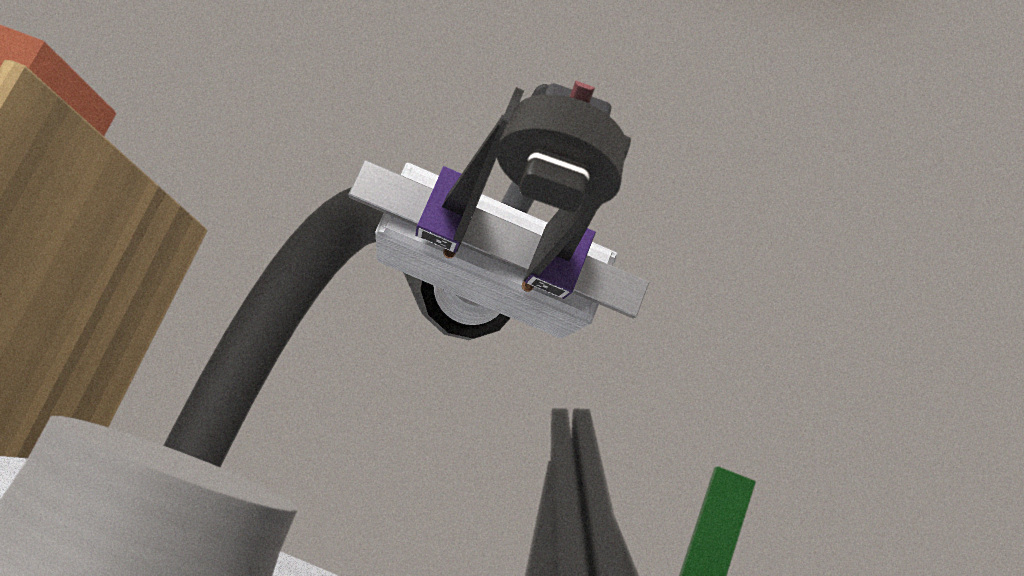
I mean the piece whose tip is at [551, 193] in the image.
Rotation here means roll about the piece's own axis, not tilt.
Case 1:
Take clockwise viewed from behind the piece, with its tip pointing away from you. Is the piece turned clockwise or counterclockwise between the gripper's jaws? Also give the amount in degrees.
Clockwise, 5 degrees

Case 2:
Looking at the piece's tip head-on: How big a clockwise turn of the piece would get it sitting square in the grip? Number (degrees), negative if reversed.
+5
